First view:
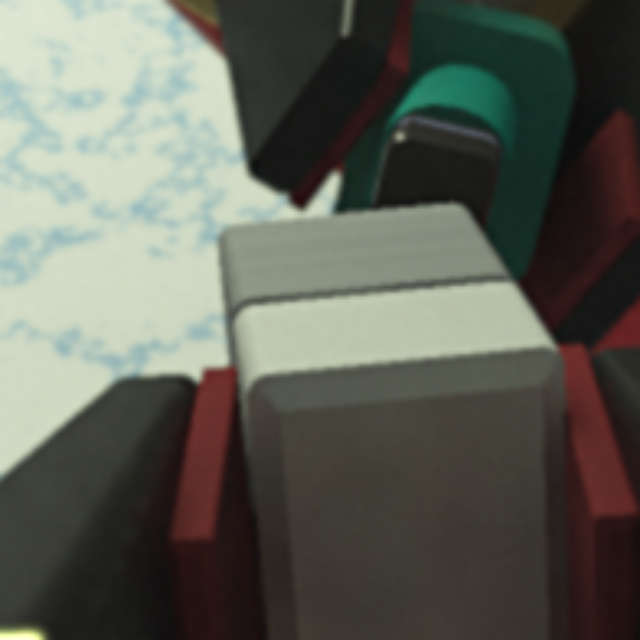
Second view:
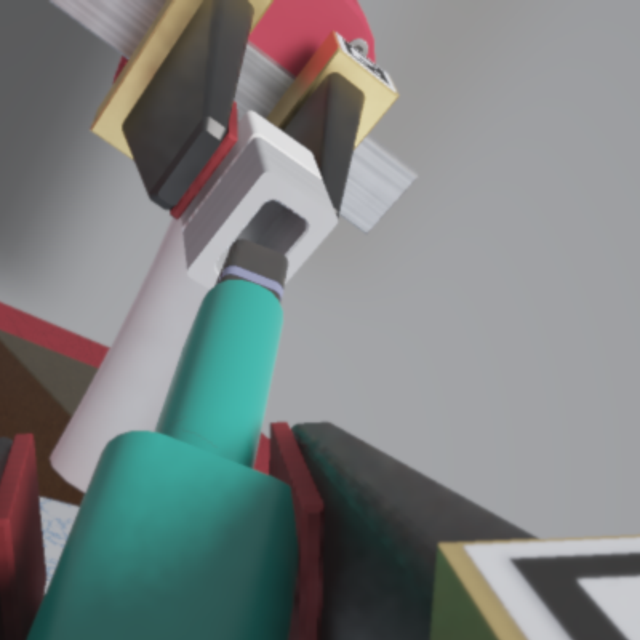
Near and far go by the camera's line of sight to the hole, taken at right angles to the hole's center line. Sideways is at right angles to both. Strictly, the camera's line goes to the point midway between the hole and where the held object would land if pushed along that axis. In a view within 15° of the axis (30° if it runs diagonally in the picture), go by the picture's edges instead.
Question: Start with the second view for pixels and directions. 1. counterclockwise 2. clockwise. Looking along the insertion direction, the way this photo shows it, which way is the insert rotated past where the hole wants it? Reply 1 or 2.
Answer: 1
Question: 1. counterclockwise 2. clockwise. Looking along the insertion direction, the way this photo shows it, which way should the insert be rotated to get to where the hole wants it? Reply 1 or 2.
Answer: 2
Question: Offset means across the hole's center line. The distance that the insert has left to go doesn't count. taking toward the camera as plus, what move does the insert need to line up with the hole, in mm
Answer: -6.7 mm
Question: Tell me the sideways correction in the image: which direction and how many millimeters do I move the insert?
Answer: Right, 3.7 mm
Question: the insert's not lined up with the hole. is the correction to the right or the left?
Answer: to the right
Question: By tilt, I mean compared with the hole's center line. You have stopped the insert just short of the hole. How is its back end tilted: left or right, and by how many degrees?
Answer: Left, 12.9°
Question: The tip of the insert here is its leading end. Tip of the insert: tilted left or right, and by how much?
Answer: Right by 12.9°
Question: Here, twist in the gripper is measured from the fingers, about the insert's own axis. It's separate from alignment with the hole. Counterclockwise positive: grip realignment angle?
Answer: +20.0°
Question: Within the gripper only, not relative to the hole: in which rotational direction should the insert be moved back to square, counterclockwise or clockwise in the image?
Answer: Counterclockwise
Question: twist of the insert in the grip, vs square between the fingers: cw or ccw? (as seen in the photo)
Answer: cw
